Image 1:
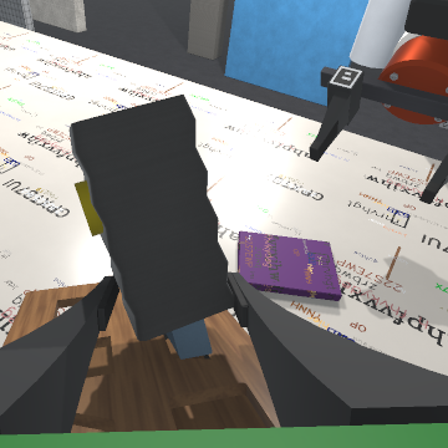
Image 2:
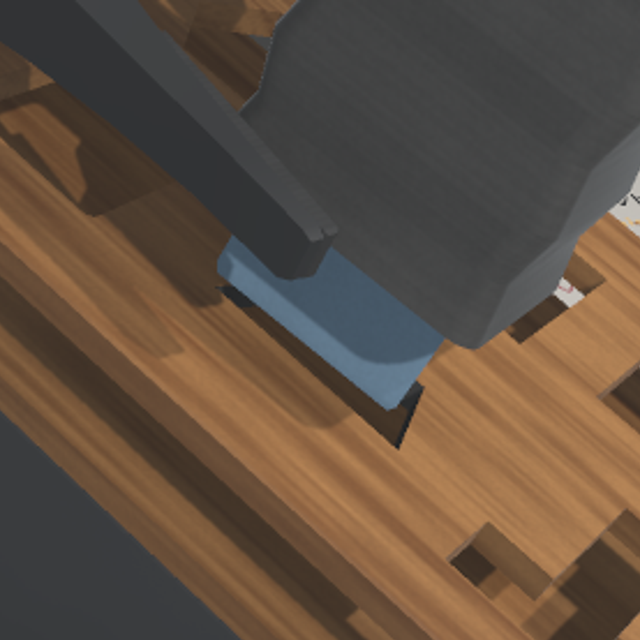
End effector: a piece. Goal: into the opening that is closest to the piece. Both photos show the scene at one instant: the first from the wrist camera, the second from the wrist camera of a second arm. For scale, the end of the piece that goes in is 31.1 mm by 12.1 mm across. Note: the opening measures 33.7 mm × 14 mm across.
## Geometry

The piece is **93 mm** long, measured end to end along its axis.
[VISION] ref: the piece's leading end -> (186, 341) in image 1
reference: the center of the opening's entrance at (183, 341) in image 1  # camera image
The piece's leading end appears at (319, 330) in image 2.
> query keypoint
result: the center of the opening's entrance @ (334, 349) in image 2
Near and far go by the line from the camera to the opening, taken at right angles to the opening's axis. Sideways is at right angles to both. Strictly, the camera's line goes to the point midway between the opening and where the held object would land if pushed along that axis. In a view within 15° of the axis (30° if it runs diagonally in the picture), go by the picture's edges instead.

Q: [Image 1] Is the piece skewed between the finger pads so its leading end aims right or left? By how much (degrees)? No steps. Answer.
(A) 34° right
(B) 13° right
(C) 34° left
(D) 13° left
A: B
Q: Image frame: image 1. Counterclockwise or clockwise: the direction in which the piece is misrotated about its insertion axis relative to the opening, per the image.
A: counterclockwise
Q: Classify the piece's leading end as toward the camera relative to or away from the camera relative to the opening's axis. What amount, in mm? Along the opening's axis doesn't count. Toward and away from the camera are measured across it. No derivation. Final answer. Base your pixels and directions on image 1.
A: Toward, 2.8 mm
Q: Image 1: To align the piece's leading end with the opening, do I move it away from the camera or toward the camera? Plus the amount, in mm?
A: Away, 2.8 mm
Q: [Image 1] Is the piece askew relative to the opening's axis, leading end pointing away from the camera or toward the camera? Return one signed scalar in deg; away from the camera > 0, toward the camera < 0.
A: +3
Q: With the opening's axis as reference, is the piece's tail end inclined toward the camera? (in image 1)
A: Yes
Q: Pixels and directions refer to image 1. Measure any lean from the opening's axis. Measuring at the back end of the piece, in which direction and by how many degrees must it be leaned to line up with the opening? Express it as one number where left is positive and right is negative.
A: -11°
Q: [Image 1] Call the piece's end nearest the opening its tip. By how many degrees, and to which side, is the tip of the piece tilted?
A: 11° to the right
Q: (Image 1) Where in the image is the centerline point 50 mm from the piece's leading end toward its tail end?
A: (154, 230)
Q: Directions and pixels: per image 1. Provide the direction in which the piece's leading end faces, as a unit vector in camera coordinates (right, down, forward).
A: [0.25, 0.92, 0.31]
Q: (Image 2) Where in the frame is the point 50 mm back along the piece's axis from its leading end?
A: (530, 7)
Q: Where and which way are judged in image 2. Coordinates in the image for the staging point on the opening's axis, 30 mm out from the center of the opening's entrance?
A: (435, 180)
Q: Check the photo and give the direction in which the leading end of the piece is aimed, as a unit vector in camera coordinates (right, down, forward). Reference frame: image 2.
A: [-0.47, 0.68, 0.56]
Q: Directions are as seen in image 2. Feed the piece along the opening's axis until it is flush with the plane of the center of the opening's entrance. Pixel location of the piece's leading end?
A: (315, 336)
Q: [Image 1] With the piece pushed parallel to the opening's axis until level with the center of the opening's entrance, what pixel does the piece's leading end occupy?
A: (186, 344)
